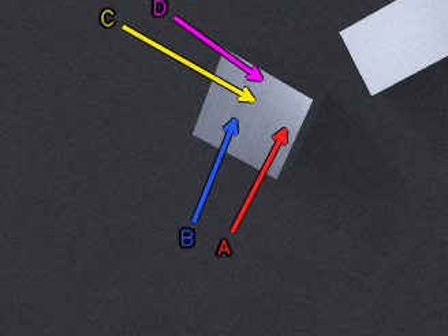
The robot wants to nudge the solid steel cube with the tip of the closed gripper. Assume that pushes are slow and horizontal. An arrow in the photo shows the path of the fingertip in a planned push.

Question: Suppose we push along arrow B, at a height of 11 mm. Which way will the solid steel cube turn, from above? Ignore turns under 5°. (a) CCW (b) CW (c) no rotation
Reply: b

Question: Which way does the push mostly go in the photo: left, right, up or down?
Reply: up

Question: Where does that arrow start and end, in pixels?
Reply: From [194, 221] to [234, 120]
